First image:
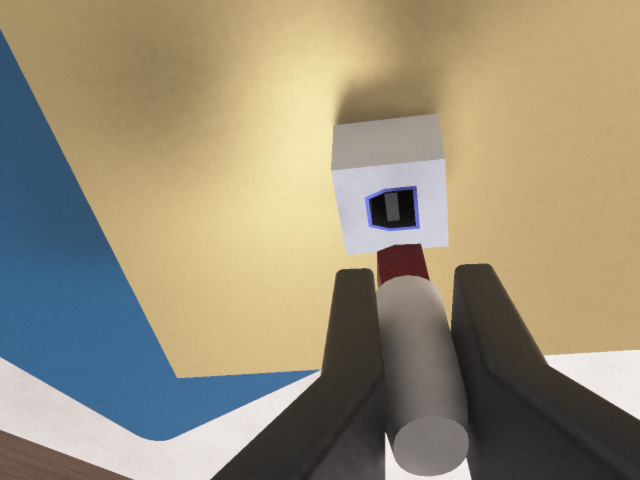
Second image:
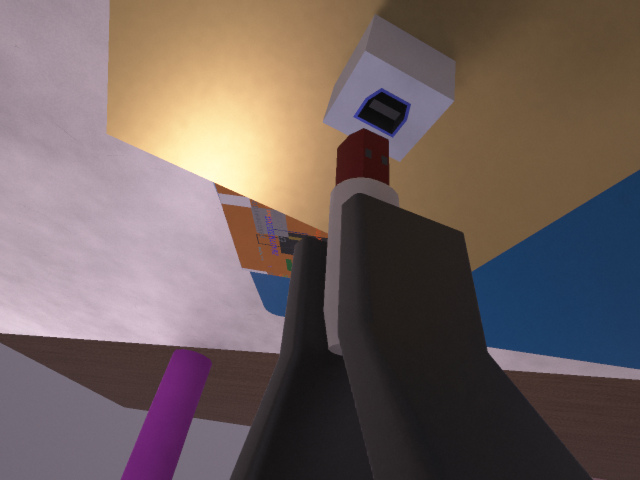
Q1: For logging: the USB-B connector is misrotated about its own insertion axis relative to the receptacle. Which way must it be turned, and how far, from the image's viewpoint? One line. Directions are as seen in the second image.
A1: counterclockwise 6 degrees
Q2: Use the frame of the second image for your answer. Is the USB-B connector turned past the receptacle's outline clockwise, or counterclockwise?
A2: clockwise
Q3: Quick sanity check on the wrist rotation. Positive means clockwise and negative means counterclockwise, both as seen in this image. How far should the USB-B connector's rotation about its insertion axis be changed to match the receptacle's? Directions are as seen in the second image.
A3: -6°
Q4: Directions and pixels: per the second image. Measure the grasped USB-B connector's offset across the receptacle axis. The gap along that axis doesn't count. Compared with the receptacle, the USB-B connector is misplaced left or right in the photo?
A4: Left
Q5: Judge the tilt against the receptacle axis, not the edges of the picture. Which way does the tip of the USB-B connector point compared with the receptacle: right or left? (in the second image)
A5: Left
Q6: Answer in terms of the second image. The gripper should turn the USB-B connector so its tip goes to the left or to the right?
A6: So the tip goes to the right.
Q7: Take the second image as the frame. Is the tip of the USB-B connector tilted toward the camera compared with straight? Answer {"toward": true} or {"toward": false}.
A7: {"toward": true}
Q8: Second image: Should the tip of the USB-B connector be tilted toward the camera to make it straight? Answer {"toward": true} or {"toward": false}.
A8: {"toward": false}
